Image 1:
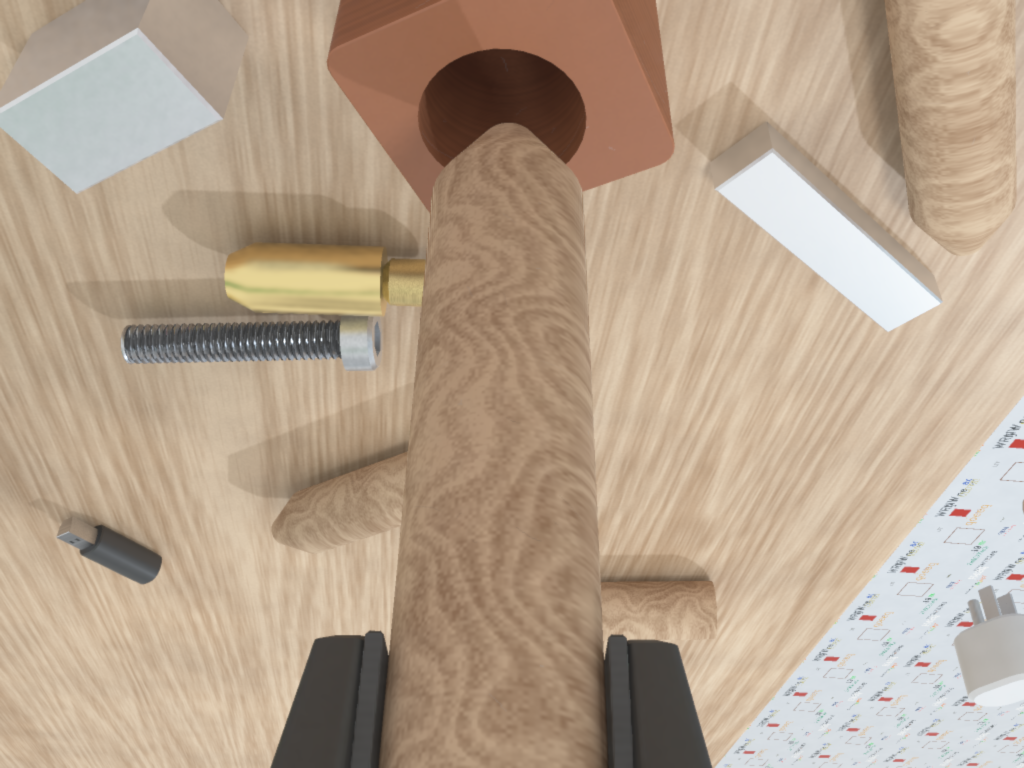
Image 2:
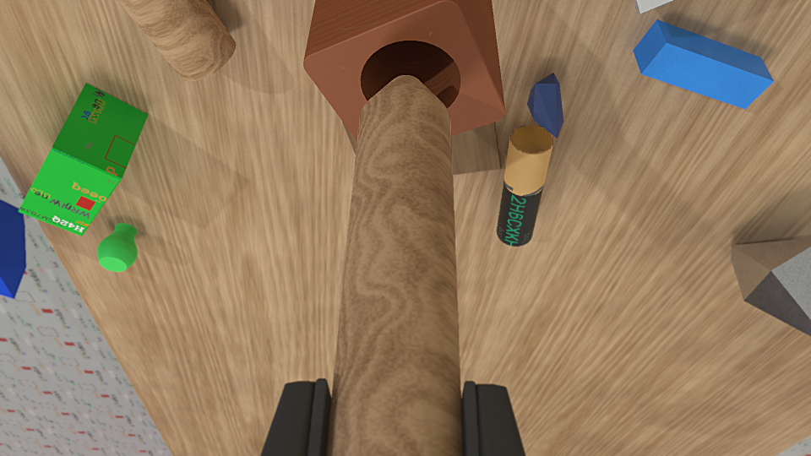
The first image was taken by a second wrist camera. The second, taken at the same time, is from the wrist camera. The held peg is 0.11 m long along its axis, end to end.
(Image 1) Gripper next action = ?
It's lined up and straight, so push it straight in.

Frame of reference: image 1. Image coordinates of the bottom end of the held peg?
[508, 145]

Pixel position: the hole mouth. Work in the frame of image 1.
[502, 122]

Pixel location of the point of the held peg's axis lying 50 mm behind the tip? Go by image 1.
[503, 379]

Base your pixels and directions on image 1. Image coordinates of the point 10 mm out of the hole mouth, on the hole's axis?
[500, 160]

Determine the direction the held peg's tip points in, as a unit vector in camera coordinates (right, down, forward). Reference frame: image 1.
[0.01, -0.79, 0.62]

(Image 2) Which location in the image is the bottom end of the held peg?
[406, 88]

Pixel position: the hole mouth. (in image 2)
[410, 83]

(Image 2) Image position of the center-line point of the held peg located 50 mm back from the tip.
[401, 230]

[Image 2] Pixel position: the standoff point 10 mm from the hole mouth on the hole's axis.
[410, 106]

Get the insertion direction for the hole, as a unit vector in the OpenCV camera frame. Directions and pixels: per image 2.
[0.02, -0.79, 0.62]

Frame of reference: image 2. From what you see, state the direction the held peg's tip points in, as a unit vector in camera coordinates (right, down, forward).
[0.02, -0.78, 0.62]

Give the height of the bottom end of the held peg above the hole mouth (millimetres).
4 mm

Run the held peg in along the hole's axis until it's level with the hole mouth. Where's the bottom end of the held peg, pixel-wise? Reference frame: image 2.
[406, 79]

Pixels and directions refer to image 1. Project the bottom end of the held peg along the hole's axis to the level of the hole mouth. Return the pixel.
[509, 129]

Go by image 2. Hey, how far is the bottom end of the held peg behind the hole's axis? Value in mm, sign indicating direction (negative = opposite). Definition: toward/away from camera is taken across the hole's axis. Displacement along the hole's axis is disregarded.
-1

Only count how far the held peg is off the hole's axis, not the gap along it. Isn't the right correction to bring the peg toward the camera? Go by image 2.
No
